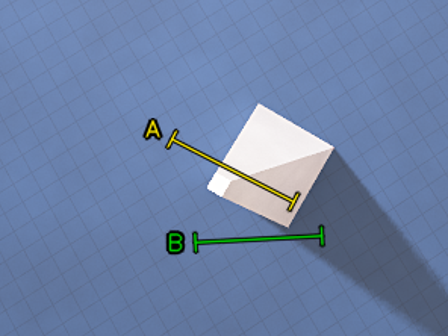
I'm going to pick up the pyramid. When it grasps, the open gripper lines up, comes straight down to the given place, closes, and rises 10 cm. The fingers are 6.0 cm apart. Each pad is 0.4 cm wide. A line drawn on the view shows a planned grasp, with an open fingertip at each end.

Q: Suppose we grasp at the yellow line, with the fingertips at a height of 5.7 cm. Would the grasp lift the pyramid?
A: Yes.
